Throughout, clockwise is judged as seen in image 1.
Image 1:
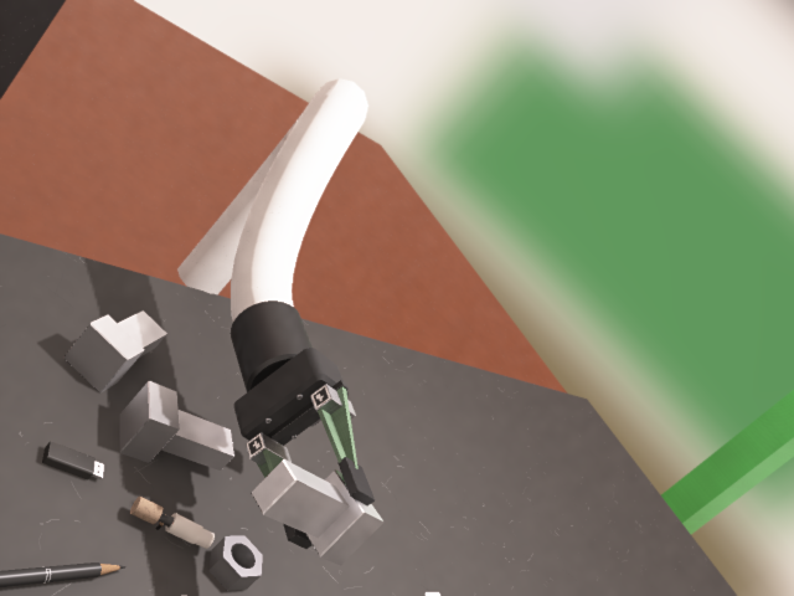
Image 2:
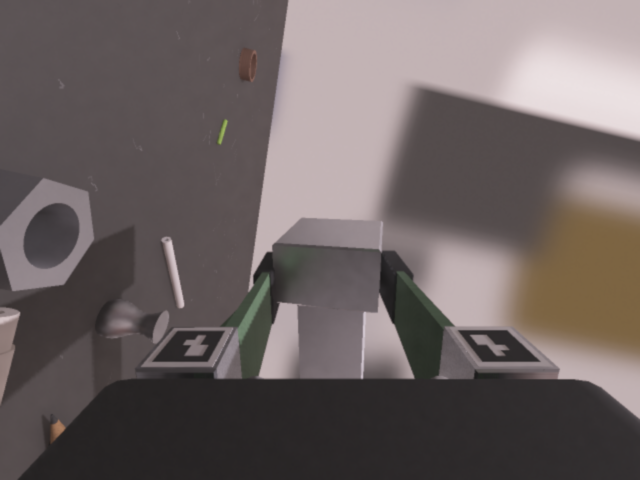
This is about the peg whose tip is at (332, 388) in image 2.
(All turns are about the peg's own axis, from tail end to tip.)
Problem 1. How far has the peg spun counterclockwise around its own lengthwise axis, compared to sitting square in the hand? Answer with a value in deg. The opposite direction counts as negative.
12

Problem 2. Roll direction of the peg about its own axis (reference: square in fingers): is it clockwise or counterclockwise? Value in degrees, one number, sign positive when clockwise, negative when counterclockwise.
-12

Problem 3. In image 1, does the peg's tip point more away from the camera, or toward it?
toward
